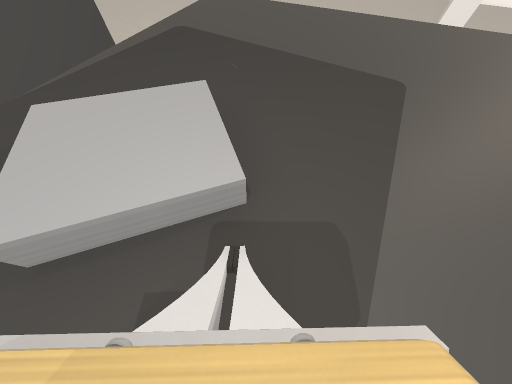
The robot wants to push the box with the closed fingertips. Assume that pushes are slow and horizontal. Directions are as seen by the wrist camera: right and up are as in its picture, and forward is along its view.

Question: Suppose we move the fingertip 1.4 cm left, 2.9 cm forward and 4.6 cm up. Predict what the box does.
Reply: It slides, and turns counterclockwise by about 15° (seen from above).
